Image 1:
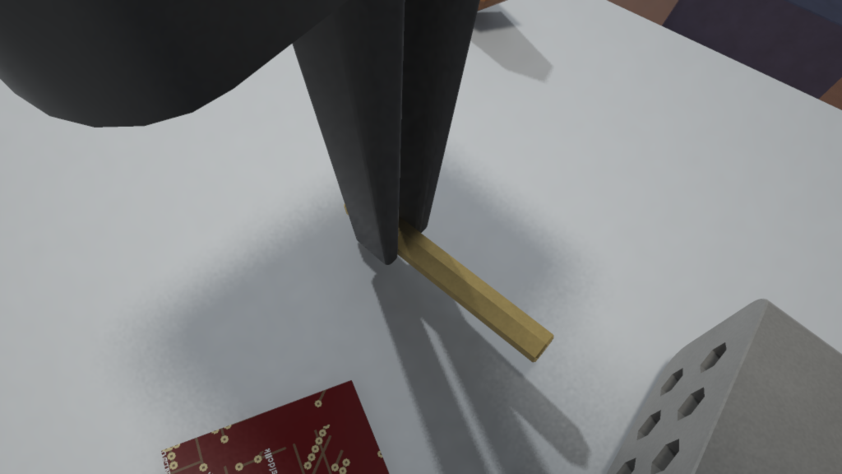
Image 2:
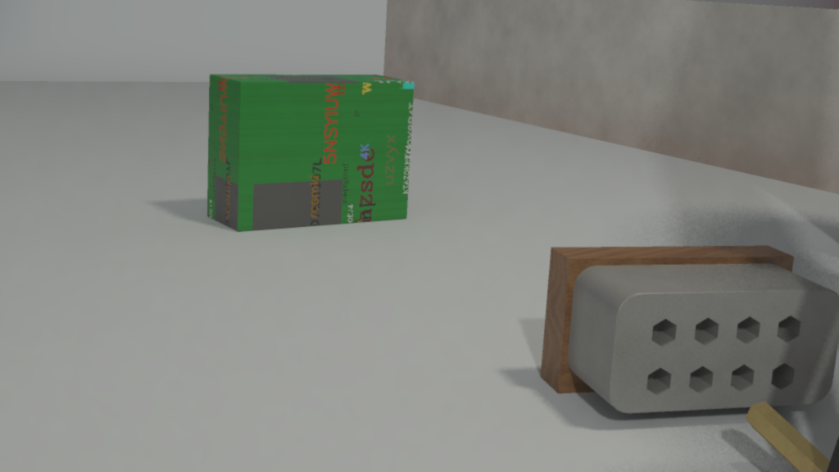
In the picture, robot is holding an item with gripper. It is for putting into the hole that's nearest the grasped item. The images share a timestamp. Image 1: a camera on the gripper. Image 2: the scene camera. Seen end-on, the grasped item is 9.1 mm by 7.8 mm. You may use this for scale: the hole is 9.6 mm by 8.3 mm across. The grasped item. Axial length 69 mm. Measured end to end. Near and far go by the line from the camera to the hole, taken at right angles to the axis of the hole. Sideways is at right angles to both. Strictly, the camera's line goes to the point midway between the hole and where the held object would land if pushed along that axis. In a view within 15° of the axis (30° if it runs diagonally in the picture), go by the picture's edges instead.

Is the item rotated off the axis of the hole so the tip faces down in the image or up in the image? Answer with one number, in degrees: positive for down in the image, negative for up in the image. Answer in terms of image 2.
-6

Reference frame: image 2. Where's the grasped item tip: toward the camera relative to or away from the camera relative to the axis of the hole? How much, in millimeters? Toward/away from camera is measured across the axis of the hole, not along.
Away, 2.3 mm

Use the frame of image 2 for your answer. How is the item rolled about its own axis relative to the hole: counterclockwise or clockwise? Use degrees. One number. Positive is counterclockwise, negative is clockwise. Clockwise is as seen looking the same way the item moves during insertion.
-16

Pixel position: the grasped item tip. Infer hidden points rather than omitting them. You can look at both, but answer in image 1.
(544, 350)

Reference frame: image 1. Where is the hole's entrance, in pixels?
(648, 425)

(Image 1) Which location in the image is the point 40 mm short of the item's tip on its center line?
(426, 257)

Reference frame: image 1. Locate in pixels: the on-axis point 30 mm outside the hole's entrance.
(550, 343)

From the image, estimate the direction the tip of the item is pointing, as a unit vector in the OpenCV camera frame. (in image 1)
[0.75, 0.58, -0.32]

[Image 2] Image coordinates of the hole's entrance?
(701, 379)

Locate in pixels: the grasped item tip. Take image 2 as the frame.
(758, 413)

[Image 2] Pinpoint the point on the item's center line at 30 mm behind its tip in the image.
(811, 464)

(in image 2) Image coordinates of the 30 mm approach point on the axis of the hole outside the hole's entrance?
(750, 413)

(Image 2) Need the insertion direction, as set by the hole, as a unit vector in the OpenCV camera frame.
[-0.26, -0.22, 0.94]

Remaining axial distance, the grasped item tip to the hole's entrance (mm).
30.1 mm

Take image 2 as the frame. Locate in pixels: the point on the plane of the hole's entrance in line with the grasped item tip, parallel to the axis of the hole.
(708, 379)

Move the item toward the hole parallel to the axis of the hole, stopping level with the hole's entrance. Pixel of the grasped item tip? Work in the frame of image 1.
(644, 433)
